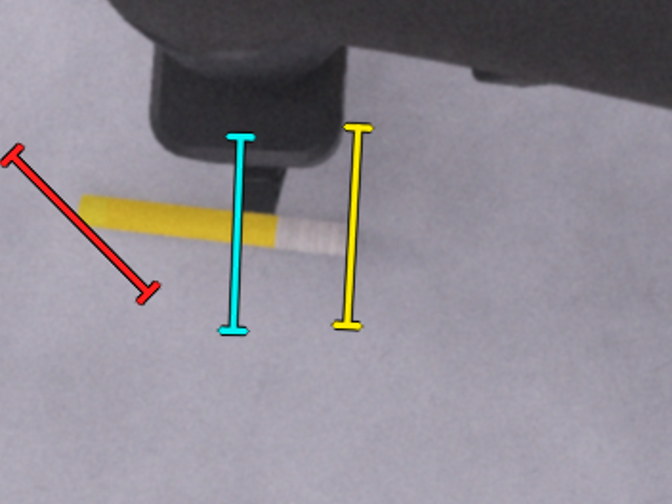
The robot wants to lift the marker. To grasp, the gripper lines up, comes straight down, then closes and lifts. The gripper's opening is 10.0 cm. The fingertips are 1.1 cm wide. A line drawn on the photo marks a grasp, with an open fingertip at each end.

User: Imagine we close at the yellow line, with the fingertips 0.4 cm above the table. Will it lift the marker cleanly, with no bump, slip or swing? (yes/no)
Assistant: yes
